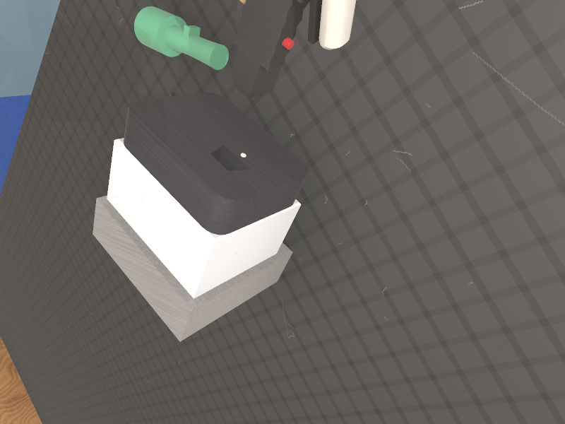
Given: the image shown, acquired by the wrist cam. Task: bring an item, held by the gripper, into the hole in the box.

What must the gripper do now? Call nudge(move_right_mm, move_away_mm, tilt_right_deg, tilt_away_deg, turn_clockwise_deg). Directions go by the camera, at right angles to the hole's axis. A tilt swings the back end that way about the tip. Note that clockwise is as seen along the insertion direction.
nudge(1.6, 1.8, -1, 9, 4)

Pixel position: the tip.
(246, 89)

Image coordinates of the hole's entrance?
(228, 159)

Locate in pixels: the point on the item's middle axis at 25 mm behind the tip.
(272, 10)

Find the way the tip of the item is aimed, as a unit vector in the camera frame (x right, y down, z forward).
[-0.34, 0.61, 0.71]

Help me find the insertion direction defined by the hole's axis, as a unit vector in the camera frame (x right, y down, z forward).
[-0.34, 0.73, 0.60]

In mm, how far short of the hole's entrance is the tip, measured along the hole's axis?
27 mm

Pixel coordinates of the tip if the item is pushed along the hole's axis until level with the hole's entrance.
(223, 160)
